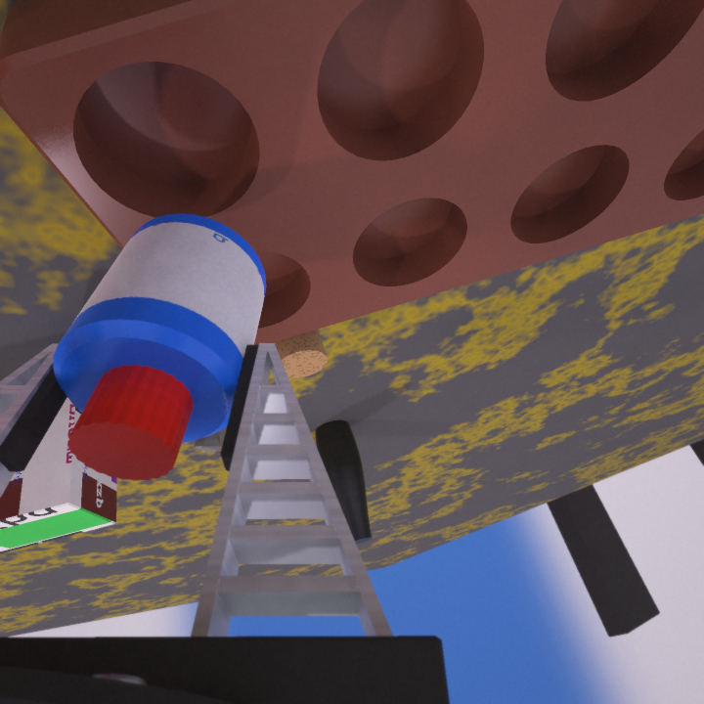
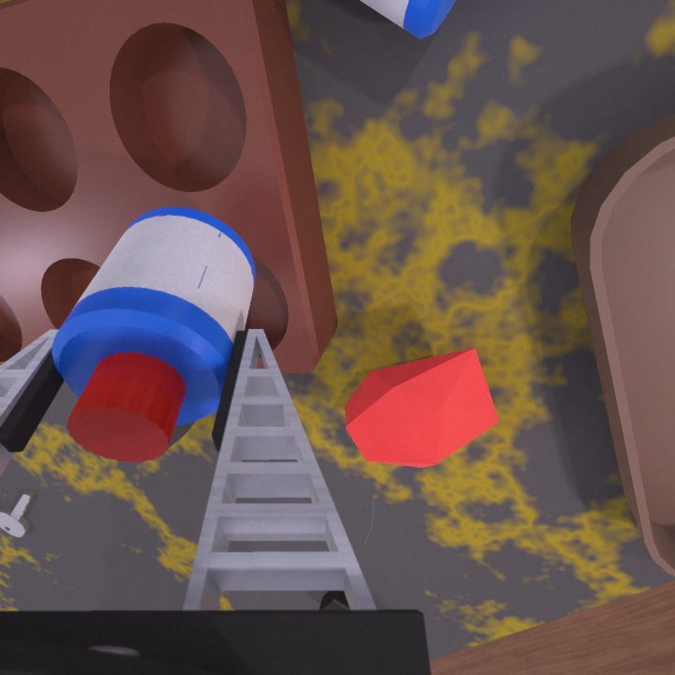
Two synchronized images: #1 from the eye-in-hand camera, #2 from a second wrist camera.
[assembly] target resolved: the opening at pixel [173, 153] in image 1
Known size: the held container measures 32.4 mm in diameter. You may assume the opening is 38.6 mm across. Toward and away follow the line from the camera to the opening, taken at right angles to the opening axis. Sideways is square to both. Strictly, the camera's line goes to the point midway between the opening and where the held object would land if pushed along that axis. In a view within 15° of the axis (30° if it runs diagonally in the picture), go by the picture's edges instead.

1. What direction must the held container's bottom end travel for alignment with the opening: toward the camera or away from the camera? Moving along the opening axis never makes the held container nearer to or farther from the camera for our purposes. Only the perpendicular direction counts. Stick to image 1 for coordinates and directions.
toward
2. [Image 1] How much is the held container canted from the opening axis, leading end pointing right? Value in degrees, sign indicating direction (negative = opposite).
17
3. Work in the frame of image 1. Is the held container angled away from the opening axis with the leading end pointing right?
yes
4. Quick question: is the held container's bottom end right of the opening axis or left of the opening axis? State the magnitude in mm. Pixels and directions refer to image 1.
right, 3.3 mm
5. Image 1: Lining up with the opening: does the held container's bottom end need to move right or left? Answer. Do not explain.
left
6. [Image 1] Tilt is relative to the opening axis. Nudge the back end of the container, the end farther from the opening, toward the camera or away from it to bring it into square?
Away from it
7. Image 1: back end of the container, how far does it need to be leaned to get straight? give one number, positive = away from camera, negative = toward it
+12°
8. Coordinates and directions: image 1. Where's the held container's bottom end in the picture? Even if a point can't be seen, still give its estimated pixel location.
(199, 272)
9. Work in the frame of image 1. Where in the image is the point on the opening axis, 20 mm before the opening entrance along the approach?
(178, 213)
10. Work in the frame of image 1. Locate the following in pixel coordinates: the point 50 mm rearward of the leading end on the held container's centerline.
(126, 444)
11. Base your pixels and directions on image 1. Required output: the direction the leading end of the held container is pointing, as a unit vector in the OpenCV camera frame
[0.00, -0.69, 0.73]
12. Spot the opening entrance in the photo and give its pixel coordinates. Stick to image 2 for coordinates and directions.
(229, 306)
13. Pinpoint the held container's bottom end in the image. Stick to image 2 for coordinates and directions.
(191, 262)
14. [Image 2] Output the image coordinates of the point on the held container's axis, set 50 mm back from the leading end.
(122, 428)
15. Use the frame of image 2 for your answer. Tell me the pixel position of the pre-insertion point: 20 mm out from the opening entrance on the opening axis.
(196, 335)
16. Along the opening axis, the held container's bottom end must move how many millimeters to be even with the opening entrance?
18.0 mm
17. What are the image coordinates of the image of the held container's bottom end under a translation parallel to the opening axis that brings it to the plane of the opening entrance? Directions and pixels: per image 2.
(224, 243)
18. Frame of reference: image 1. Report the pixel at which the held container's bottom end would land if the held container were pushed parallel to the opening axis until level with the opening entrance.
(194, 221)
